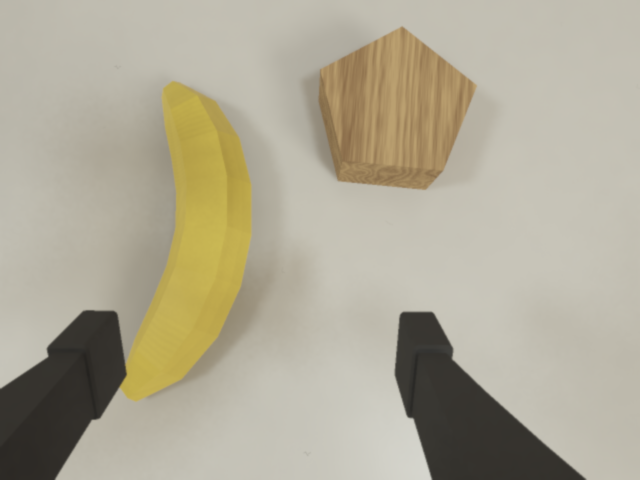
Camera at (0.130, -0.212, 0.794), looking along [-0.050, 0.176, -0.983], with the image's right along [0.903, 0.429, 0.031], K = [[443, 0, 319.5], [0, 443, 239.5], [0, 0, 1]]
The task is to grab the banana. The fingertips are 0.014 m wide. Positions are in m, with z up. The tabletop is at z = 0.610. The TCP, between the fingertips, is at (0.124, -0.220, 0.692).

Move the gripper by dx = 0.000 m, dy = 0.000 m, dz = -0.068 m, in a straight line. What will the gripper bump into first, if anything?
The banana
